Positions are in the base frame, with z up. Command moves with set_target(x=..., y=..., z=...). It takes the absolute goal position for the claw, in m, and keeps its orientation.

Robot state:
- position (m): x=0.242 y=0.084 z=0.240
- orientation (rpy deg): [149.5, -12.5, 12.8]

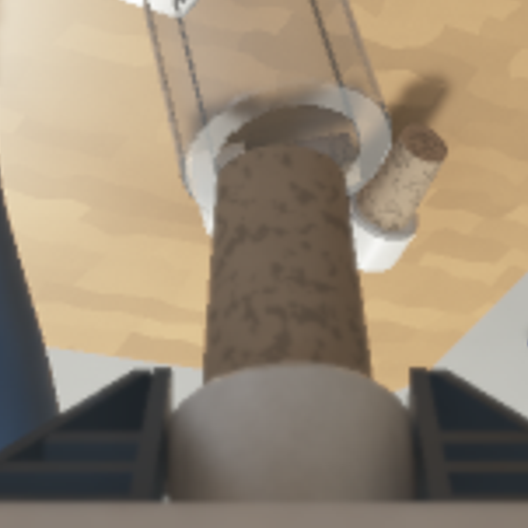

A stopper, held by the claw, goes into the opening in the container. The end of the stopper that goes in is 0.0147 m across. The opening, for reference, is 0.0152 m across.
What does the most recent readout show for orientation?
[149.5, -12.5, 12.8]

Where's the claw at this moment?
x=0.242 y=0.084 z=0.240

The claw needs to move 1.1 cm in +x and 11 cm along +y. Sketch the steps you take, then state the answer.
Now at x=0.242 y=0.084 z=0.240
Move by x=0.011 y=0.110 z=0.000
x: 0.242 + 0.011 = 0.253
y: 0.084 + 0.110 = 0.194
z: 0.240 + 0.000 = 0.240
Answer: set_target(x=0.253, y=0.194, z=0.240)
